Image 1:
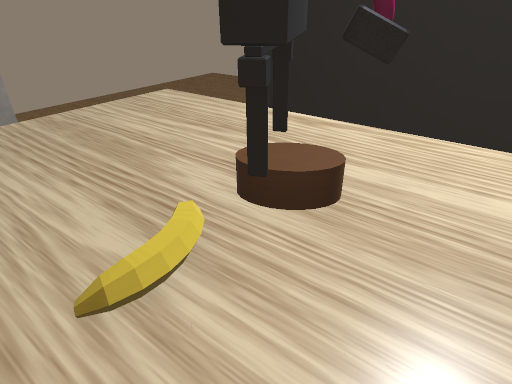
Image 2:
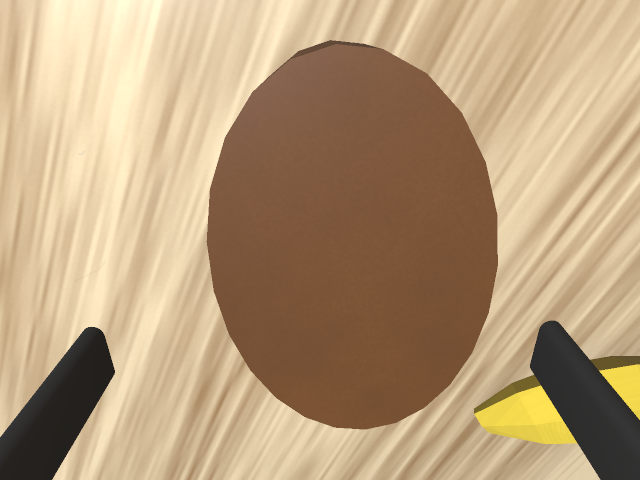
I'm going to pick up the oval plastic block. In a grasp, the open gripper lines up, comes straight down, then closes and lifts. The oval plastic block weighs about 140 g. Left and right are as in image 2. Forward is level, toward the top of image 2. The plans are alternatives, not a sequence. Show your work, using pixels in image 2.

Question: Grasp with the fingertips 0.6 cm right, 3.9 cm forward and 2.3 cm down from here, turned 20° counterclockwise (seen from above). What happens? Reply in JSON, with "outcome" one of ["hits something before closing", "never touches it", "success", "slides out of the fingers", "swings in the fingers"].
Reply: Open fingertips: [168, 219] and [553, 79]
Their height above the table: 1.2 cm
Way in: clear.
The fingers overlap it by 2.3 cm from their tips.
Width at the pads: 5.8 cm
Once gripped, the pads press on it about 15° from head-on.
Weight: about 140 g
Center of mass: [348, 243], 2.0 cm horizontally from the middle of where it's gripped
The pads can hold that.
Answer: {"outcome": "success"}

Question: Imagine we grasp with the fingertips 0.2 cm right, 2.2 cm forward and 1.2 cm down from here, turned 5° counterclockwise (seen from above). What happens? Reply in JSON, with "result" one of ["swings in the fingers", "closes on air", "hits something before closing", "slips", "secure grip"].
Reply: Open fingertips: [125, 260] and [539, 220]
Their height above the table: 2.4 cm
Way in: clear.
The fingers overlap it by 1.1 cm from their tips.
Width at the pads: 6.1 cm
Once gripped, the pads press on it head-on.
Weight: about 140 g
Center of mass: [348, 243], 0.4 cm horizontally from the middle of where it's gripped
The pads can hold that.
Answer: {"result": "secure grip"}

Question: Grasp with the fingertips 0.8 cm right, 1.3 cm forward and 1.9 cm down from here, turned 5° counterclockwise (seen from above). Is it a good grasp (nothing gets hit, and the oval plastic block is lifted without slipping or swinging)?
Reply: Open fingertips: [169, 275] and [544, 239]
Their height above the table: 1.6 cm
Way in: clear.
The fingers overlap it by 1.9 cm from their tips.
Width at the pads: 6.0 cm
Once gripped, the pads press on it head-on.
Weight: about 140 g
Center of mass: [348, 243], 0.5 cm horizontally from the middle of where it's gripped
The pads can hold that.
Answer: Yes

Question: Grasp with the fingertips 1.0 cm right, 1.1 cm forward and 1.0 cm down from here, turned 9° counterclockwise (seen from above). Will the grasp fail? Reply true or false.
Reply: Open fingertips: [168, 314] and [567, 253]
Their height above the table: 2.5 cm
Way in: clear.
The fingers overlap it by 1.0 cm from their tips.
Width at the pads: 6.0 cm
Once gripped, the pads press on it about 5° from head-on.
Weight: about 140 g
Center of mass: [348, 243], 0.8 cm horizontally from the middle of where it's gripped
The pads can hold that.
Answer: false

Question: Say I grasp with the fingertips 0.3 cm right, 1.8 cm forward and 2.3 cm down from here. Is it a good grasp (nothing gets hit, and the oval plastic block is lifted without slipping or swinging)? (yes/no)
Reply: Open fingertips: [145, 238] and [519, 233]
Their height above the table: 1.3 cm
Way in: clear.
The fingers overlap it by 2.2 cm from their tips.
Width at the pads: 6.0 cm
Once gripped, the pads press on it head-on.
Weight: about 140 g
Center of mass: [348, 243], 0.1 cm horizontally from the middle of where it's gripped
The pads can hold that.
Answer: yes
